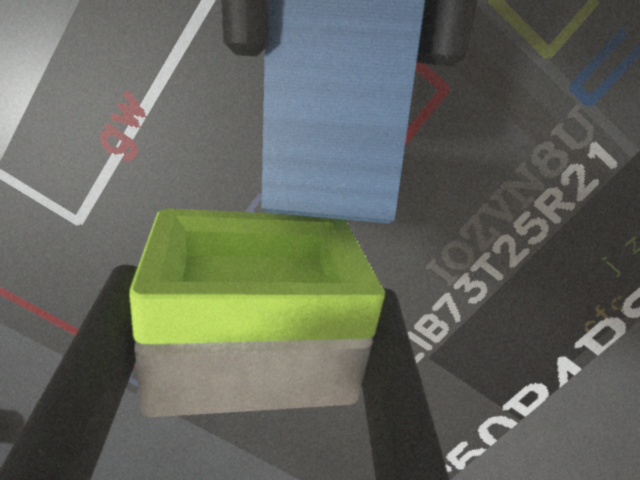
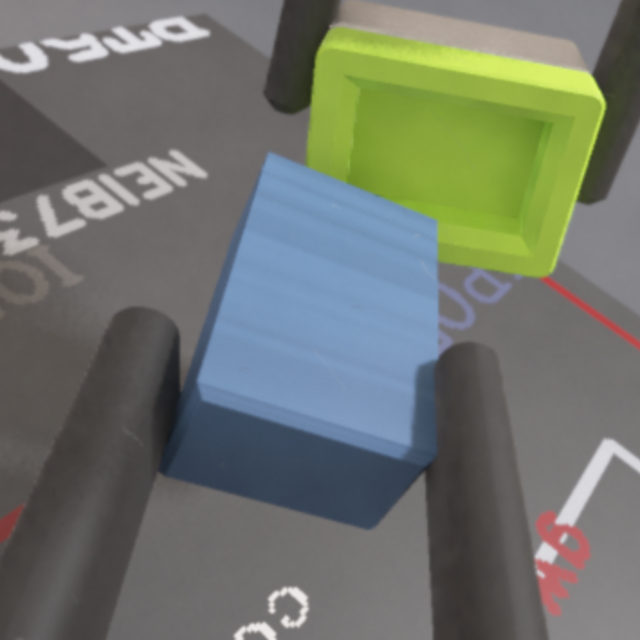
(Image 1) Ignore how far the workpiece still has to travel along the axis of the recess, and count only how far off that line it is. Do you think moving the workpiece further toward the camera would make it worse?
No
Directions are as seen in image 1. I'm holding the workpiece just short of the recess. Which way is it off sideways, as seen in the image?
Right.
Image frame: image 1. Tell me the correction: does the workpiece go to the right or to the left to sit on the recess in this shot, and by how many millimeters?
To the left, 11 millimeters
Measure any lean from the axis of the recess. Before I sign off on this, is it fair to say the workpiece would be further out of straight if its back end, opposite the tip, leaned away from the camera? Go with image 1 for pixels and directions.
Yes
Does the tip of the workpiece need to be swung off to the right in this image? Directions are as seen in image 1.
No.
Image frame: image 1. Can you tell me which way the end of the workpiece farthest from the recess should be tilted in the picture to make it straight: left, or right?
Right
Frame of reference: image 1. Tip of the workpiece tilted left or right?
Right
